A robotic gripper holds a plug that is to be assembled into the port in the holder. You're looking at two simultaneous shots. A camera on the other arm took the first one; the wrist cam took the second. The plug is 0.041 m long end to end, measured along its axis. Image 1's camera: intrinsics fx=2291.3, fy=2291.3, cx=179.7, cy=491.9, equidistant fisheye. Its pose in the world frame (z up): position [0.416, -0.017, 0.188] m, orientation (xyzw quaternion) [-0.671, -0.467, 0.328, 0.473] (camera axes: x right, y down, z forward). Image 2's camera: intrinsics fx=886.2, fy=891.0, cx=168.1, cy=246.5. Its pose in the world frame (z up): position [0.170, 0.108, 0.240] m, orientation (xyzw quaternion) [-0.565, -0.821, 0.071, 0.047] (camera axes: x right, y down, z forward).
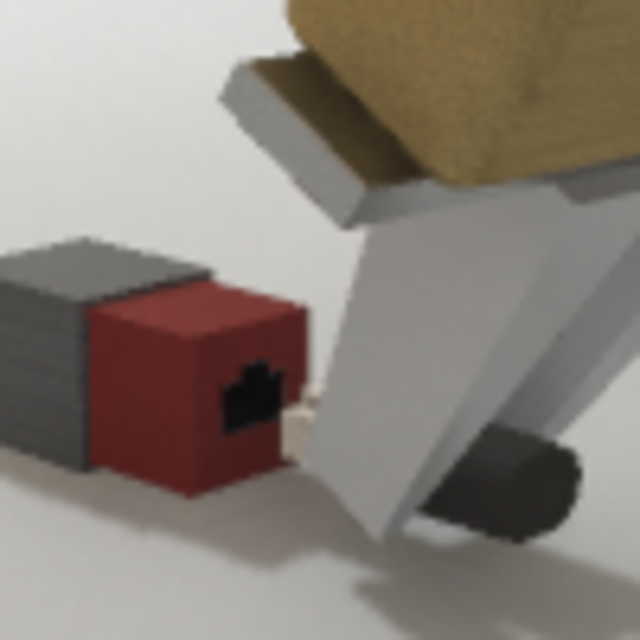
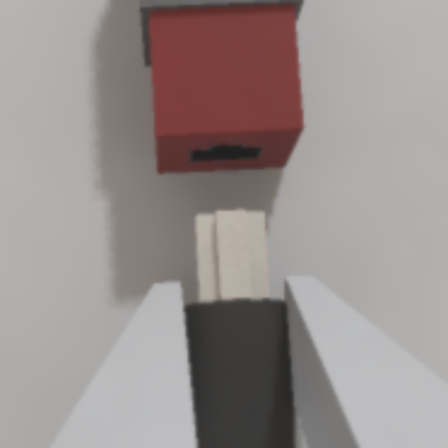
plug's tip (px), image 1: [310, 423]
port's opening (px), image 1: [253, 401]
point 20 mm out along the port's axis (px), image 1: [358, 433]
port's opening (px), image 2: [225, 154]
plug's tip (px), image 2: [228, 216]
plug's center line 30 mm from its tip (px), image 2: [239, 393]
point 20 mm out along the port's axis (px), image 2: [232, 268]
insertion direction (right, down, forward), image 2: [-0.05, -0.98, 0.17]
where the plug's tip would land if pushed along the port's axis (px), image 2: [225, 155]
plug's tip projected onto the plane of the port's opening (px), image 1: [253, 406]

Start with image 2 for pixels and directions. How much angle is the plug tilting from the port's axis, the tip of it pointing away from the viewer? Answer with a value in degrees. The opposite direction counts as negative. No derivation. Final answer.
0.0

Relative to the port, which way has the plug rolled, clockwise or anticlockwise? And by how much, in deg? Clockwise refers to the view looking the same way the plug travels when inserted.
0.0°
